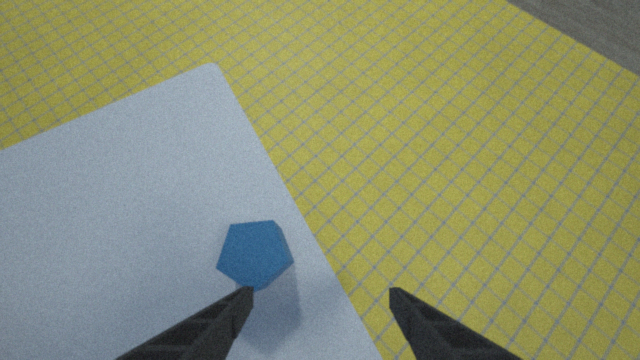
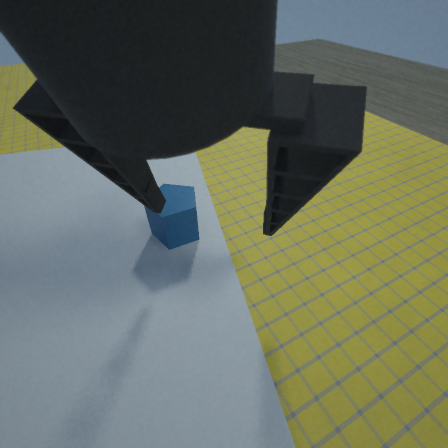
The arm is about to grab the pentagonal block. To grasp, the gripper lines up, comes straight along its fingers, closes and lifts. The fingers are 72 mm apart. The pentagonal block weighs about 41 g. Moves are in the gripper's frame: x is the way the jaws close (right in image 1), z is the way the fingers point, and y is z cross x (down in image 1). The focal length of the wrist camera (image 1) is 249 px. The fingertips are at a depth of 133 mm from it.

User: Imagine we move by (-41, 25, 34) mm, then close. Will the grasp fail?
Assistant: Yes.

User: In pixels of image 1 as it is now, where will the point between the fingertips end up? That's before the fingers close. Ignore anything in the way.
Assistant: (259, 308)

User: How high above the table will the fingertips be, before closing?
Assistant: 7 mm
